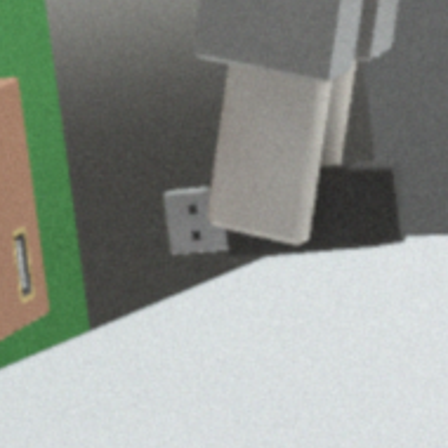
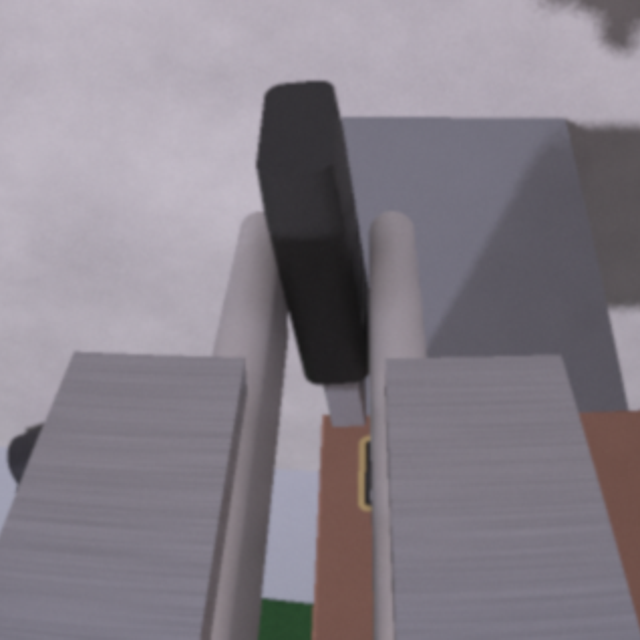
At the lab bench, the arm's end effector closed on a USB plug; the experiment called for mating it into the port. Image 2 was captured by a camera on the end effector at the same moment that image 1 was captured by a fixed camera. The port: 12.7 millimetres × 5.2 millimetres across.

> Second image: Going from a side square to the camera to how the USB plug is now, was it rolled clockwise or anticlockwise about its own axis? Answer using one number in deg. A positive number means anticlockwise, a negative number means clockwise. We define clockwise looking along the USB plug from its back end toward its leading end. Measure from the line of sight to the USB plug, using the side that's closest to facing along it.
-10

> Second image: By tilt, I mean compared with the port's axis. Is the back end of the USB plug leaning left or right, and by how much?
Left, 7°

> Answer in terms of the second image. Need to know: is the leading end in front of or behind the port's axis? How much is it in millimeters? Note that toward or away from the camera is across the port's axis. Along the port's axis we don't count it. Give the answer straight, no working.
5.6 mm in front

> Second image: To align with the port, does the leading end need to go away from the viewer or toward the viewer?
away

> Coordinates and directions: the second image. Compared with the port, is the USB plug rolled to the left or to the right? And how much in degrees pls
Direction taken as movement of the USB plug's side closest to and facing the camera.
1 deg right

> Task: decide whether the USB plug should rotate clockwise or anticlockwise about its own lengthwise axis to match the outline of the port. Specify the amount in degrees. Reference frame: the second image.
1 deg clockwise
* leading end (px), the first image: (169,222)
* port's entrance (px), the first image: (23,264)
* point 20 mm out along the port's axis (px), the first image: (115,258)
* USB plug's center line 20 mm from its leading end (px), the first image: (267,213)
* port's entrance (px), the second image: (380,473)
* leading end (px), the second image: (349,391)
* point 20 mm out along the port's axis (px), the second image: (383,402)
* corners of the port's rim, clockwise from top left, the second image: (365,441), (396,441), (397,506), (364,506)
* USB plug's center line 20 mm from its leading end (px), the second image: (330,294)
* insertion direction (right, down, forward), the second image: [0.00, 0.80, 0.60]
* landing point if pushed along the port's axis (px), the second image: (350,502)
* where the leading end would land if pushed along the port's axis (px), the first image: (28,232)

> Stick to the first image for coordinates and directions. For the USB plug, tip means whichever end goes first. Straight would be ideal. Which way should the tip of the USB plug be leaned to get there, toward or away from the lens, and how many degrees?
Away from the lens, 6°

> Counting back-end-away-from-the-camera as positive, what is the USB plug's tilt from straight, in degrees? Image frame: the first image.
6 degrees
